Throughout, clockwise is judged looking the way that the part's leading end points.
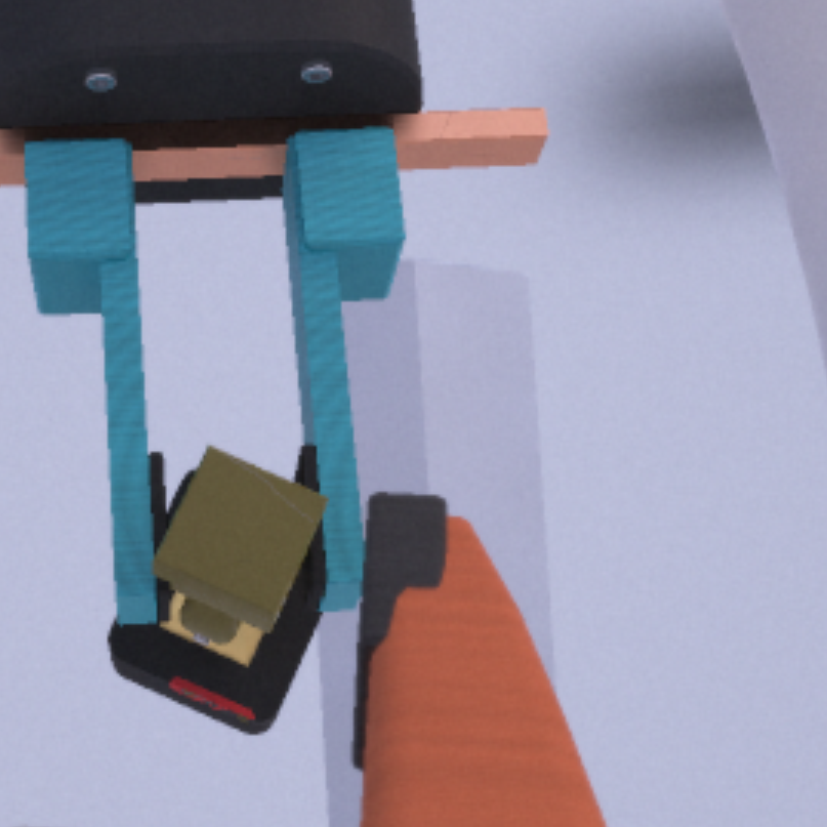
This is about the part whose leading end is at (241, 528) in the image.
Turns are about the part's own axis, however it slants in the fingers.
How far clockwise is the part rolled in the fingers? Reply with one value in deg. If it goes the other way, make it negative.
-28.2
